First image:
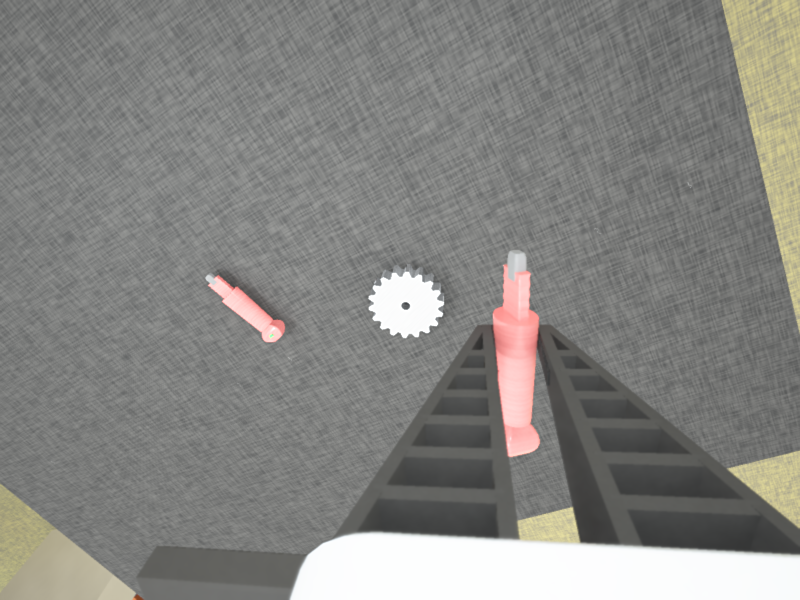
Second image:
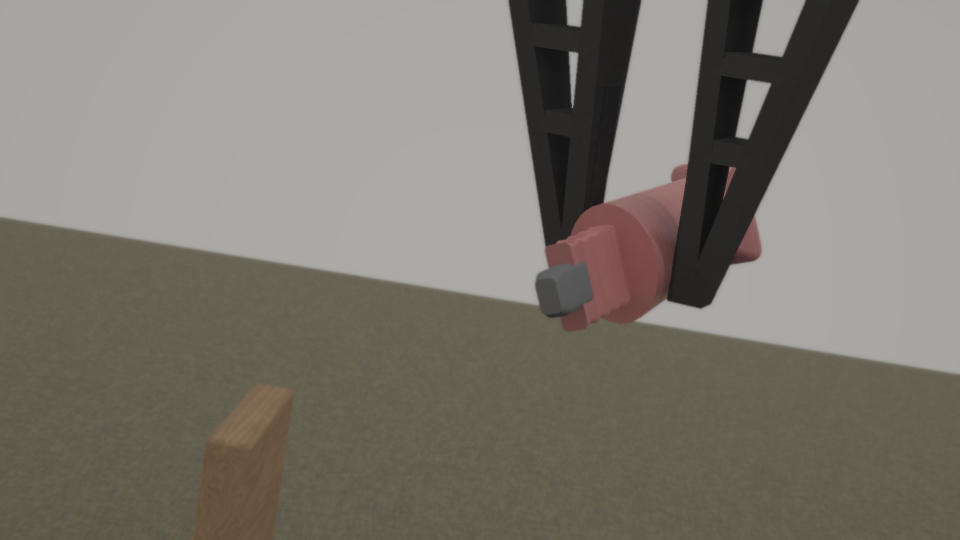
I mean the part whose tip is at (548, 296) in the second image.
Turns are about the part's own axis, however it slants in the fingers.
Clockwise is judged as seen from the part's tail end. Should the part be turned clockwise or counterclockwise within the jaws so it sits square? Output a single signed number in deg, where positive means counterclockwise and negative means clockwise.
21
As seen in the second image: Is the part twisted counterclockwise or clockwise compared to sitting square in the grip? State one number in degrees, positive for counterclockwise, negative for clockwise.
21
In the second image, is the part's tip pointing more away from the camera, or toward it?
Toward
